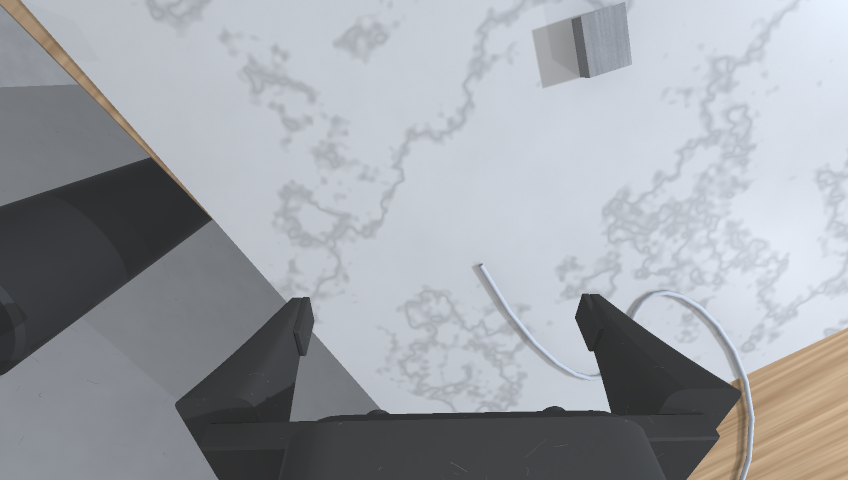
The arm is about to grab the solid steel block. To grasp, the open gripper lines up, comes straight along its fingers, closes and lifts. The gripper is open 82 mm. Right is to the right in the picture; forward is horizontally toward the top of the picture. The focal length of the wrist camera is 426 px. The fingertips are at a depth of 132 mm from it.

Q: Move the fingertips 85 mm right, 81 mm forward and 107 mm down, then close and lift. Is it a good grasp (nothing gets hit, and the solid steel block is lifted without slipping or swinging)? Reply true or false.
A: true

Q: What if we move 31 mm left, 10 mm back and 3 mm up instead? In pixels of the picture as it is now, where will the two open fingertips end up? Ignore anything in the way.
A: (213, 343) and (479, 339)

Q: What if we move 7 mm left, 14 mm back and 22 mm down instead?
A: (308, 310) and (531, 307)
